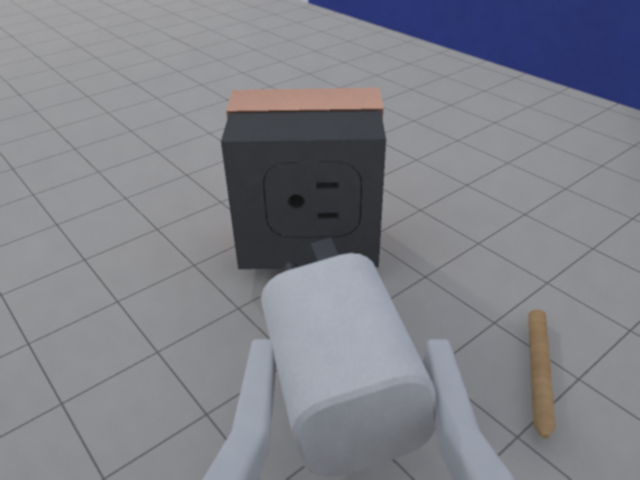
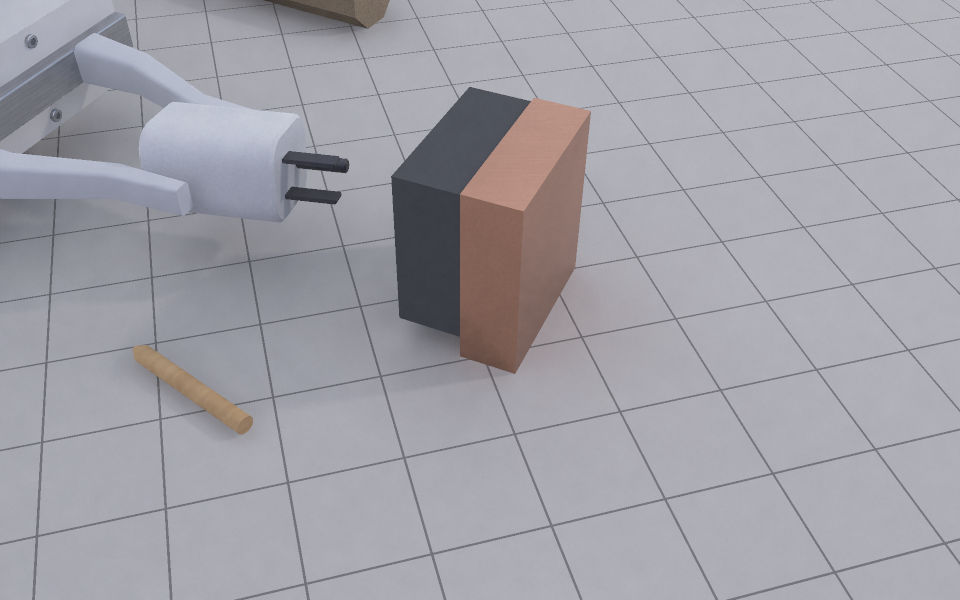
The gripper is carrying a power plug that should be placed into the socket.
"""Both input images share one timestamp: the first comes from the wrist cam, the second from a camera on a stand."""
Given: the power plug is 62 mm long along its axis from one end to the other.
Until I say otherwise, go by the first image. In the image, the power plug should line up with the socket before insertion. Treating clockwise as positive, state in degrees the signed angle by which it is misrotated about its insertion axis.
-9.2°
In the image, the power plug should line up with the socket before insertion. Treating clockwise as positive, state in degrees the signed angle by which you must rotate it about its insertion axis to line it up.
+9.2°
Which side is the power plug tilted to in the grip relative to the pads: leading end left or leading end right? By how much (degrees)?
13.7° left
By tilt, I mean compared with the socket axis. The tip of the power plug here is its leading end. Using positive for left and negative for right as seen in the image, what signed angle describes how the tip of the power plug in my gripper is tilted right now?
13.7°
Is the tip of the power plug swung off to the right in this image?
No.
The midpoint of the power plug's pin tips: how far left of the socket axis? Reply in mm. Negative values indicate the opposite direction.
1.0
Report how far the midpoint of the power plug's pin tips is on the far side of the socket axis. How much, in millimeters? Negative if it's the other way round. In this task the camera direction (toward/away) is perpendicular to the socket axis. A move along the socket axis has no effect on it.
0.9
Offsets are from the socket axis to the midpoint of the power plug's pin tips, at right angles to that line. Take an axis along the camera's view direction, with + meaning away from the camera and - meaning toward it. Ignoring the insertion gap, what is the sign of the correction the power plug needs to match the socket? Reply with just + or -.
-
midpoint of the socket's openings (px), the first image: [313, 201]
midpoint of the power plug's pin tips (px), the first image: [308, 261]
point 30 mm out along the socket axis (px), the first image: [312, 255]
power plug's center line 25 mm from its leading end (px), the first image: [328, 318]
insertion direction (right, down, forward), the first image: [0.00, -0.61, 0.80]
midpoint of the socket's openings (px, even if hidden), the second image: [430, 197]
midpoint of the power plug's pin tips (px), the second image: [342, 173]
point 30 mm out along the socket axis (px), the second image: [346, 175]
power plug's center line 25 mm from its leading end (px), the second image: [268, 165]
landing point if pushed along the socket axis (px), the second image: [432, 198]
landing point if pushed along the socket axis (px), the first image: [310, 203]
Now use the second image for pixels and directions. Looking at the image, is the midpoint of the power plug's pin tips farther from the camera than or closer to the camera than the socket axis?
farther
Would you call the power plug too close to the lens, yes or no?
No
